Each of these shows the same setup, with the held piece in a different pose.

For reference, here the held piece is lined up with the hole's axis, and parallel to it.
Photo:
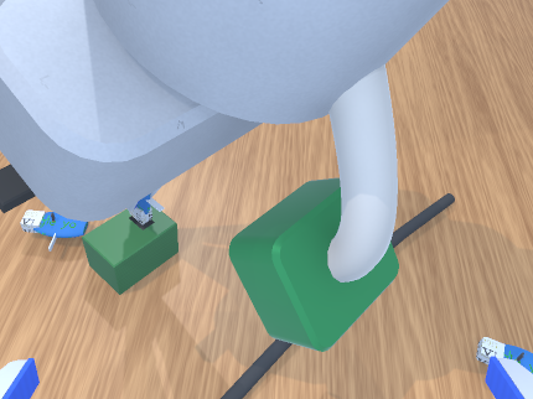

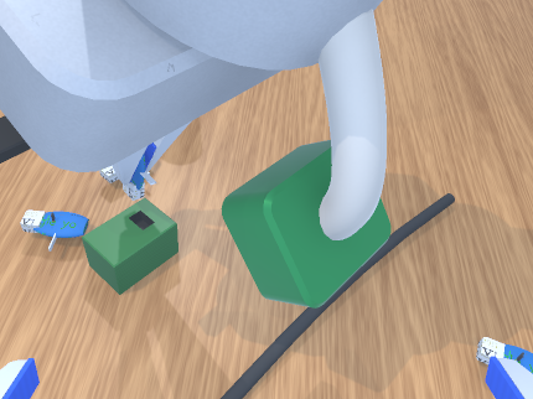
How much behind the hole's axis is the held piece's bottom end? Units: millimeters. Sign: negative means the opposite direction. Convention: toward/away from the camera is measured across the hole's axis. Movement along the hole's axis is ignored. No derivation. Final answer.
9
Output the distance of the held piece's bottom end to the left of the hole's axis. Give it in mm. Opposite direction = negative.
2
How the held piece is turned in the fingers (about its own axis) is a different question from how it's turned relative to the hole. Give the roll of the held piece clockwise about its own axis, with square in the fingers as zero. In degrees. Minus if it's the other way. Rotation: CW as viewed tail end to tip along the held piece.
9
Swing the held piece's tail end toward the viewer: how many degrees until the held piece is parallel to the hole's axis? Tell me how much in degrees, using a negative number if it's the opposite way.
5
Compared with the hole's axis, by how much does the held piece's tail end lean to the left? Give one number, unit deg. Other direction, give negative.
-7
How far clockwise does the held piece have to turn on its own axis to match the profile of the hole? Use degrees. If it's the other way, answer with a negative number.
-9
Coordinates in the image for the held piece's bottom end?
(133, 194)
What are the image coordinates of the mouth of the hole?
(141, 220)
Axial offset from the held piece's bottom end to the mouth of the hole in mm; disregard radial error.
9 mm

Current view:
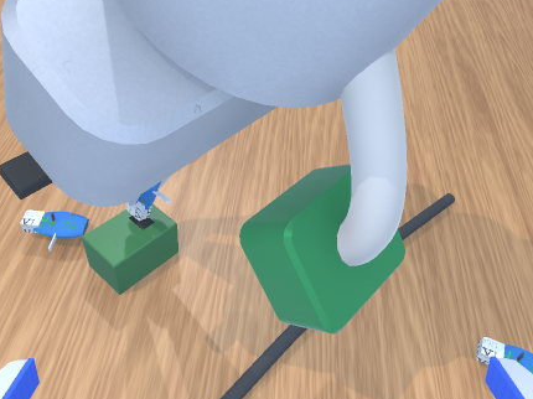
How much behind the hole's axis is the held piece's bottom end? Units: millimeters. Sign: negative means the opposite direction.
1
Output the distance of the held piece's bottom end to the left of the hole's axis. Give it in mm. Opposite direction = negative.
1
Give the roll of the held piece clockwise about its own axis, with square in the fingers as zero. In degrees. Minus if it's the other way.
0
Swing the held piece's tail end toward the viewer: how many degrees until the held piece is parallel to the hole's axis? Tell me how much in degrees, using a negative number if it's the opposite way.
10
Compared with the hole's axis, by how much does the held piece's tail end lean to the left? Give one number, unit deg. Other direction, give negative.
-15
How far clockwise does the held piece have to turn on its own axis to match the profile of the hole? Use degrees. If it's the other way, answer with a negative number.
1
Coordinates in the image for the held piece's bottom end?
(137, 214)
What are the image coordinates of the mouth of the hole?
(141, 220)
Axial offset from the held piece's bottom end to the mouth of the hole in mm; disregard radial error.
4 mm

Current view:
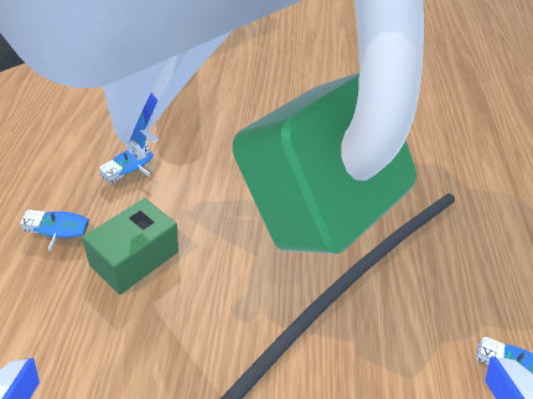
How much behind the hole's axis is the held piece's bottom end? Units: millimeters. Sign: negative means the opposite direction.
13
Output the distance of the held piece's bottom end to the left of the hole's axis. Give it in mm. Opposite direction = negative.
-2
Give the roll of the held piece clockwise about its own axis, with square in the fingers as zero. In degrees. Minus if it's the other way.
5
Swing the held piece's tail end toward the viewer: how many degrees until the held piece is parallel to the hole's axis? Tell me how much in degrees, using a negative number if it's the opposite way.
-1
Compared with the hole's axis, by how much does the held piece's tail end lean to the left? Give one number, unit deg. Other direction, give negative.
1
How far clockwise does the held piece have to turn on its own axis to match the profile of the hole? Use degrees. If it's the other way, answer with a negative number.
-5
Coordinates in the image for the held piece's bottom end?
(138, 152)
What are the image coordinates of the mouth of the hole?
(141, 220)
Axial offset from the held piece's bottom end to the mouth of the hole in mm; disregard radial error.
31 mm

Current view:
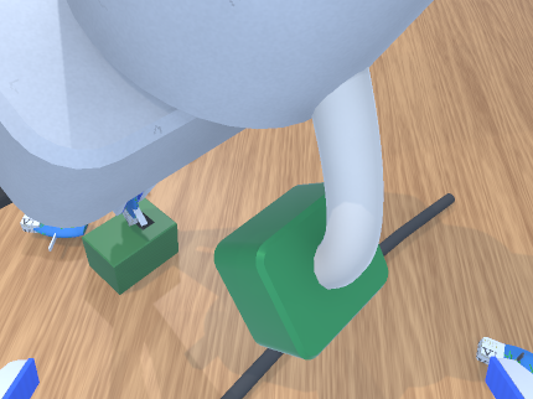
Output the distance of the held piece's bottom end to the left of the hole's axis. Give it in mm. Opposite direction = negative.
5
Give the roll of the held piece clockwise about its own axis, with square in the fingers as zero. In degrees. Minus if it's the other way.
15
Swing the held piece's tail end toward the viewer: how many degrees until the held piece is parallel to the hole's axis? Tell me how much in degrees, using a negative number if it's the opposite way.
-11
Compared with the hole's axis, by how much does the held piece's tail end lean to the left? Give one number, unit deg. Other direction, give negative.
-1
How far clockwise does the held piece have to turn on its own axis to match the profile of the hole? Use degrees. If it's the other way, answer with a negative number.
-15
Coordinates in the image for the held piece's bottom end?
(131, 217)
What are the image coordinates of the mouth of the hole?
(141, 220)
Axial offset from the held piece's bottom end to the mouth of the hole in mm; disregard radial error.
3 mm

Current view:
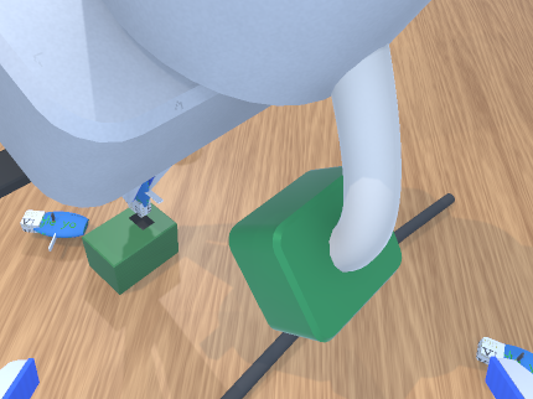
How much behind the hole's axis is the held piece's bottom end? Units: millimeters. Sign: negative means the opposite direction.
1
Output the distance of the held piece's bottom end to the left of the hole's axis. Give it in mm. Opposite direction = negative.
0
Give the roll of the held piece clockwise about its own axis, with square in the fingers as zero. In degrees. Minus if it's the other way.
0
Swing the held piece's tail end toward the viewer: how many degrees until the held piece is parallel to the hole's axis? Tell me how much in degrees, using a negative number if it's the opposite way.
0
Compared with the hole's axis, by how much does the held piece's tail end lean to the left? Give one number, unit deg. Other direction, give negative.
0
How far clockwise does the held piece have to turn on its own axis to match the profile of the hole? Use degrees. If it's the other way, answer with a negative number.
0
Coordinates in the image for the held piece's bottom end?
(140, 210)
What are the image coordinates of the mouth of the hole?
(141, 220)
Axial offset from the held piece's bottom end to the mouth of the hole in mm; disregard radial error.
6 mm
